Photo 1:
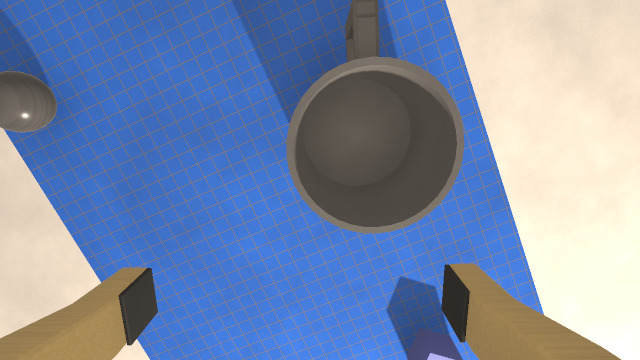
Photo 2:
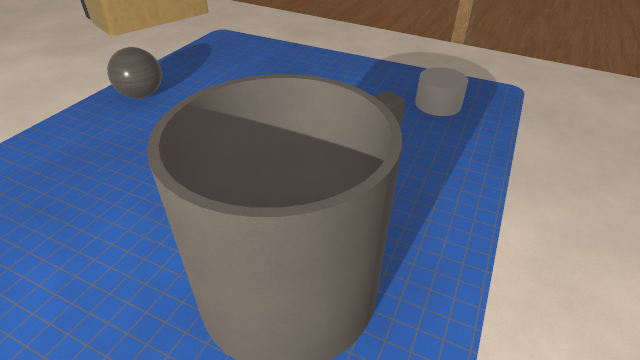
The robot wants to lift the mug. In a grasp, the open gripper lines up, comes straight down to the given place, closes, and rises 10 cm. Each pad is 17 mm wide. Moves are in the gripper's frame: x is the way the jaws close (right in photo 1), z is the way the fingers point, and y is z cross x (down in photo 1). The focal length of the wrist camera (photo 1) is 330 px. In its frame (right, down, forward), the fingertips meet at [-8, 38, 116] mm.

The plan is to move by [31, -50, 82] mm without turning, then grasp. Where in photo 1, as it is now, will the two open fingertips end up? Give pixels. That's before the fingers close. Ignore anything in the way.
[270, 127] and [452, 124]

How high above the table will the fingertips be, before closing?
58 mm

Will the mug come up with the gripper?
Yes
